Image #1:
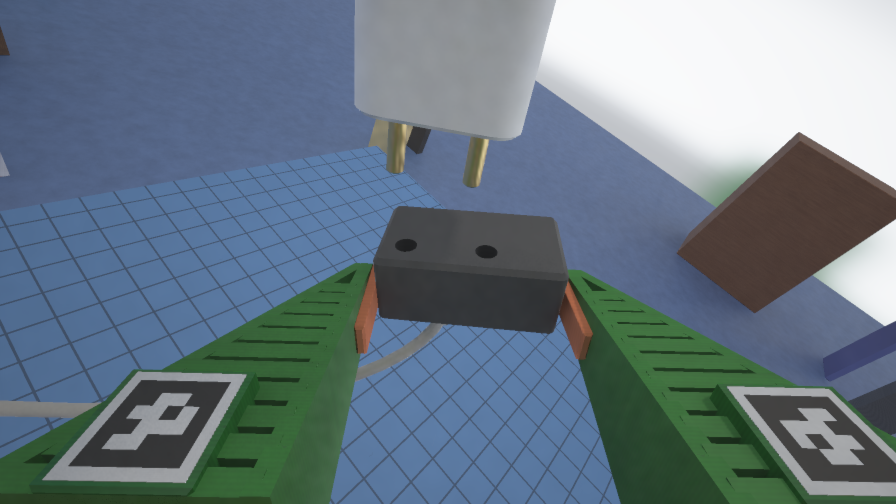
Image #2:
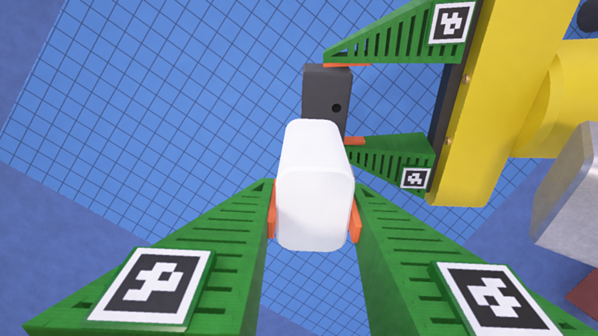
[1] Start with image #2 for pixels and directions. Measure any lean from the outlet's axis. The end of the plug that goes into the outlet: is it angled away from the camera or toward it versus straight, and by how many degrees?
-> Away from the camera, 7°
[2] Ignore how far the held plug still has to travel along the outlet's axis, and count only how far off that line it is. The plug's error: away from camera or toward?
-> Away from the camera.
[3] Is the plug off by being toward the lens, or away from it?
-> Away from the lens, 2 mm.
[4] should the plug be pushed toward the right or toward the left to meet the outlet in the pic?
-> toward the right
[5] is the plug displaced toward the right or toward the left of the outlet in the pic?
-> toward the left
